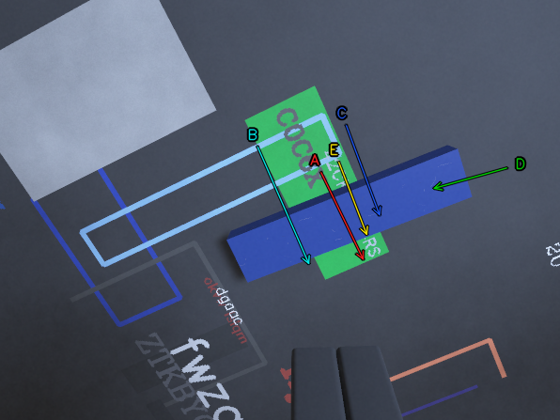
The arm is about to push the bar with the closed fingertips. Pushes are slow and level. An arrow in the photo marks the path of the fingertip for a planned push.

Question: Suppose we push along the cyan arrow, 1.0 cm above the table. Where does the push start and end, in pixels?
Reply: From (257, 146) to (308, 263)

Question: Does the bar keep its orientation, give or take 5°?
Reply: No.
